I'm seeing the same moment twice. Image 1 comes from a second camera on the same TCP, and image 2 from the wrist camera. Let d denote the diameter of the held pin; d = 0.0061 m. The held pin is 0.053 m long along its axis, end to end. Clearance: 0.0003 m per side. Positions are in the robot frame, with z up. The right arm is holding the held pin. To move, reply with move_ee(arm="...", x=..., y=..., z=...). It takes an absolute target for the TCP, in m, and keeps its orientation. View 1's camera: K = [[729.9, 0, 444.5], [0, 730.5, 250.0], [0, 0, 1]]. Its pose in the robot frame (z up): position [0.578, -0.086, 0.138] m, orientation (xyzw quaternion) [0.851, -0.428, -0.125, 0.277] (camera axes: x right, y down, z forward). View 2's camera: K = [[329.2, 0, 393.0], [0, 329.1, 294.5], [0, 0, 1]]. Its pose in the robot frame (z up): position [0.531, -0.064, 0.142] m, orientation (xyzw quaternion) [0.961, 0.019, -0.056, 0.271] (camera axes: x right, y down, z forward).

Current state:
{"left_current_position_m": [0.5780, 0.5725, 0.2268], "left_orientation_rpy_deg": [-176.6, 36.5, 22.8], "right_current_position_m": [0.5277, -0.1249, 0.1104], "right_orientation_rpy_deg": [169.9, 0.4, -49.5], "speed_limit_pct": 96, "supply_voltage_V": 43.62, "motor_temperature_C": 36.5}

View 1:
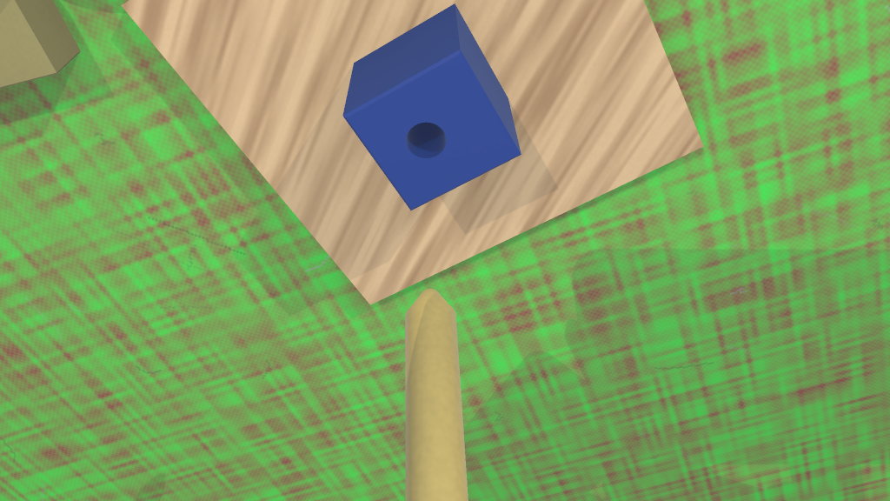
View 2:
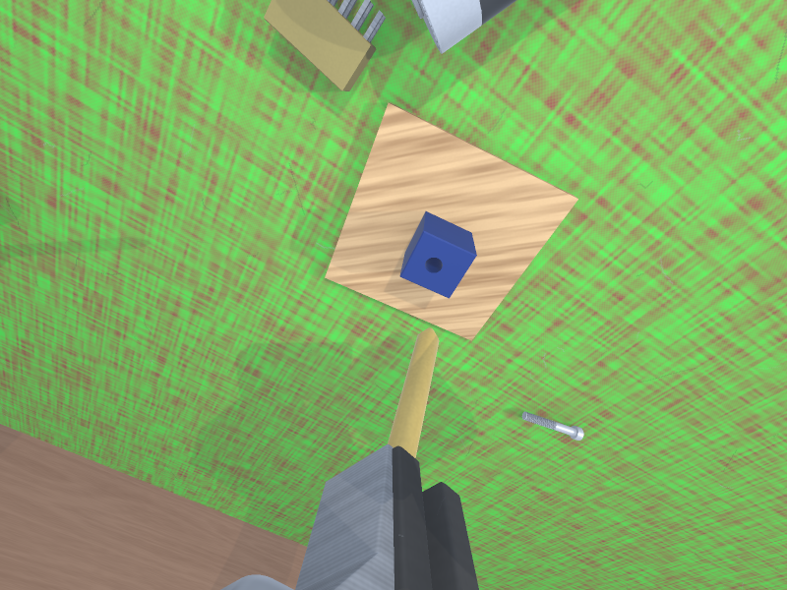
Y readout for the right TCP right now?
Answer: -0.1249 m
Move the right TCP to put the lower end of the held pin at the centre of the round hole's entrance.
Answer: move_ee(arm="right", x=0.5280, y=-0.1243, z=0.0707)
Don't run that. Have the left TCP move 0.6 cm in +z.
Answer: move_ee(arm="left", x=0.5780, y=0.5725, z=0.2328)
